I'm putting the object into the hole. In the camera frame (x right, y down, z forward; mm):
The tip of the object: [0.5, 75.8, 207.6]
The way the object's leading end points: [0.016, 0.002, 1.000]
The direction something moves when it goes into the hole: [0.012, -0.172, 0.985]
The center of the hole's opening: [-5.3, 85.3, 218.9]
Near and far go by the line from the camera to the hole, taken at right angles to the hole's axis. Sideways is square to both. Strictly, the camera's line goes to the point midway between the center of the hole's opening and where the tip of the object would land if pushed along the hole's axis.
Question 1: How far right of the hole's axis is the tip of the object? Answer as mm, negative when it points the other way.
5.4
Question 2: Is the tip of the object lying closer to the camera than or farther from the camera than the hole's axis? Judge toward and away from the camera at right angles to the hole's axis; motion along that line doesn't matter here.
closer
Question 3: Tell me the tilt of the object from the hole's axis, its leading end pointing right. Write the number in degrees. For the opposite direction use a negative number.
1
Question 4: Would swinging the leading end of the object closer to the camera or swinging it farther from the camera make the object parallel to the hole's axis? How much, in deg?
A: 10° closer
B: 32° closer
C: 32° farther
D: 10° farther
A
